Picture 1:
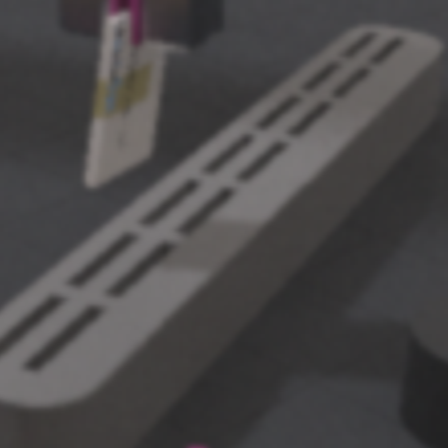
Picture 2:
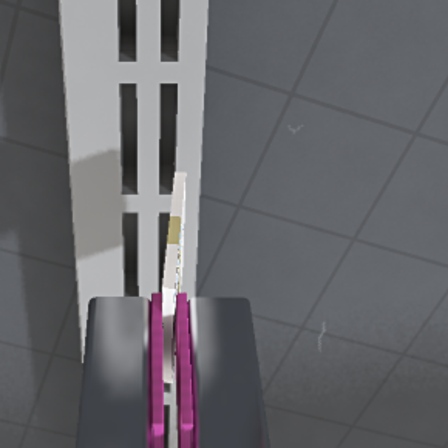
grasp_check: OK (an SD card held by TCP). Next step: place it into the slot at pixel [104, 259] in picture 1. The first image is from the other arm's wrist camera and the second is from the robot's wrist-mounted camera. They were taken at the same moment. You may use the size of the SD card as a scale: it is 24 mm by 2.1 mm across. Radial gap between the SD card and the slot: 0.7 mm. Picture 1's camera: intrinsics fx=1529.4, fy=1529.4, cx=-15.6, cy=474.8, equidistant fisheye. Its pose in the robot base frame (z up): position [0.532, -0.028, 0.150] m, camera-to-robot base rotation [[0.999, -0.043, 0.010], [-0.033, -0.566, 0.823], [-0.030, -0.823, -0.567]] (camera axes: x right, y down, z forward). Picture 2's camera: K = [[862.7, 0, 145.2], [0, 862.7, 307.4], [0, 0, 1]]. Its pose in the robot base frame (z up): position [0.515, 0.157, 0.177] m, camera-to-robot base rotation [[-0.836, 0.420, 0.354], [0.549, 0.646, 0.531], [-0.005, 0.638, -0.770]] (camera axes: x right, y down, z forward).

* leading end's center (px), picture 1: [118, 170]
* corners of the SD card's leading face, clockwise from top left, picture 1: [84, 185], [141, 153], [150, 156], [94, 188]
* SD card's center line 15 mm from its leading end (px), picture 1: [128, 96]
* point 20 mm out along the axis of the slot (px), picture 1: [105, 161]
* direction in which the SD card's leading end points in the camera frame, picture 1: [-0.09, 0.84, 0.53]
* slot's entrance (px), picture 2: [168, 141]
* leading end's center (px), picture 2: [179, 220]
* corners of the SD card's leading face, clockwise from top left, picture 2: [174, 171], [185, 171], [182, 265], [172, 264]
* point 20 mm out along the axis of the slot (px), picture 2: [169, 194]
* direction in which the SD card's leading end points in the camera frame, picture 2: [0.09, -0.71, 0.70]
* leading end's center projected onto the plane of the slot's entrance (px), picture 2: [177, 183]
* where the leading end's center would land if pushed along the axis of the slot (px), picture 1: [117, 237]
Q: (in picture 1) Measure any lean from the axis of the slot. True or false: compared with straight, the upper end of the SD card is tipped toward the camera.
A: False
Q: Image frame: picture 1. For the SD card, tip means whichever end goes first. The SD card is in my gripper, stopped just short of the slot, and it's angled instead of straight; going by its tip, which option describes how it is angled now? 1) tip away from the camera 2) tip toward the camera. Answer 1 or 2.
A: 2
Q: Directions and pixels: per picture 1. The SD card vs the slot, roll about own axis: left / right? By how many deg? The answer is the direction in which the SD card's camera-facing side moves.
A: 0.0°
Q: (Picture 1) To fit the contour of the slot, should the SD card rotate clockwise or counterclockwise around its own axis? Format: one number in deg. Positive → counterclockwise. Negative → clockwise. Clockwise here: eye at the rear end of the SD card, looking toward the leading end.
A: 0.0
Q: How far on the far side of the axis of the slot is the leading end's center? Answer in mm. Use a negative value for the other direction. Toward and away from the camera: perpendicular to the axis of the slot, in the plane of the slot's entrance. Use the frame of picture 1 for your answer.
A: 10
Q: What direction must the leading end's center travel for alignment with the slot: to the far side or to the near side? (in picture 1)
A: near side
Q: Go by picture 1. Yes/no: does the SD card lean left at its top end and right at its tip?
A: no
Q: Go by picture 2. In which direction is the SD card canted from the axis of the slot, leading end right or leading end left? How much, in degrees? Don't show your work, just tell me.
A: 5.1° right
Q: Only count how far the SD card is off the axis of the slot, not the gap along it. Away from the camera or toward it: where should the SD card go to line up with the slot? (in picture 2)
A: Toward it
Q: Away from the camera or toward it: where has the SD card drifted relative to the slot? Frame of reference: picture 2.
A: Away from it
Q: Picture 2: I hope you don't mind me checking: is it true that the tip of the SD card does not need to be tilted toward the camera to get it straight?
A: Yes
